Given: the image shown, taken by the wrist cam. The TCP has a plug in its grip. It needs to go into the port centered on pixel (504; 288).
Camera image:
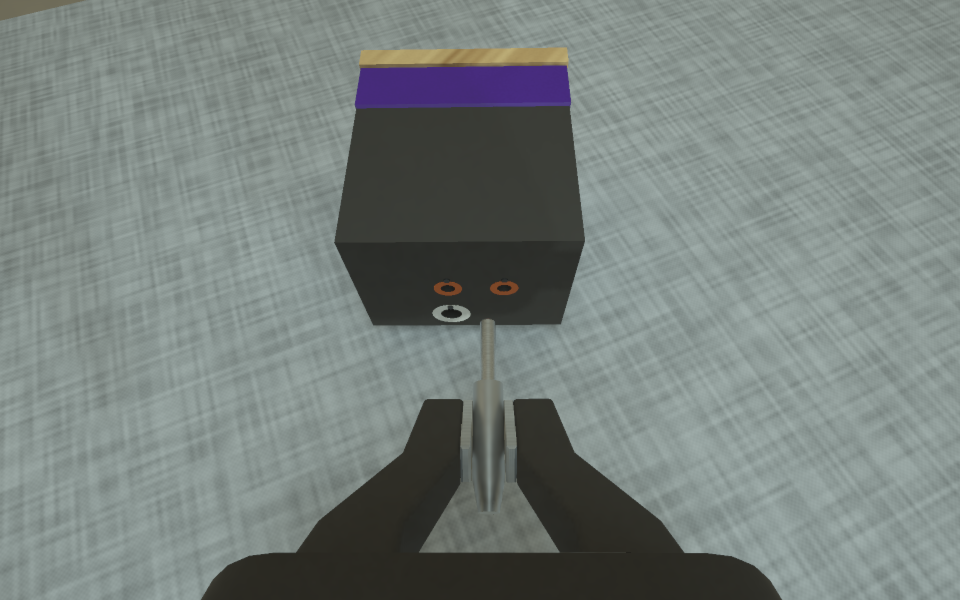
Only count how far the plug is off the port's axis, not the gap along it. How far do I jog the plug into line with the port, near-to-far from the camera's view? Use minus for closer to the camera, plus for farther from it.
+10.7 mm
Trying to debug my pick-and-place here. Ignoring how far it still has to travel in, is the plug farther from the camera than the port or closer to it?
Closer
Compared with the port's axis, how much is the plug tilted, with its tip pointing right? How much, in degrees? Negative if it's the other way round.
0
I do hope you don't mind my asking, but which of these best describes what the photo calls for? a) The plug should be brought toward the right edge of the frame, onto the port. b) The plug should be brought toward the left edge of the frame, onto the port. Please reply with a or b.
a
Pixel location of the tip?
[487, 320]
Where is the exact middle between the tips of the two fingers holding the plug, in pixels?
[488, 415]
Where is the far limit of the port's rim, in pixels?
[504, 291]
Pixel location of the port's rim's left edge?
[496, 288]
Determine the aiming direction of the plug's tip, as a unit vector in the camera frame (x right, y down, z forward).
[0.00, -0.87, 0.49]
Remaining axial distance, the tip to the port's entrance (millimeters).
15.8 mm
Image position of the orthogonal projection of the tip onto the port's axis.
[505, 336]
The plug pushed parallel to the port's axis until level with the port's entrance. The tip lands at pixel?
[487, 269]
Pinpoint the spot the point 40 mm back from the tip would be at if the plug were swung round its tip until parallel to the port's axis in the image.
[488, 477]
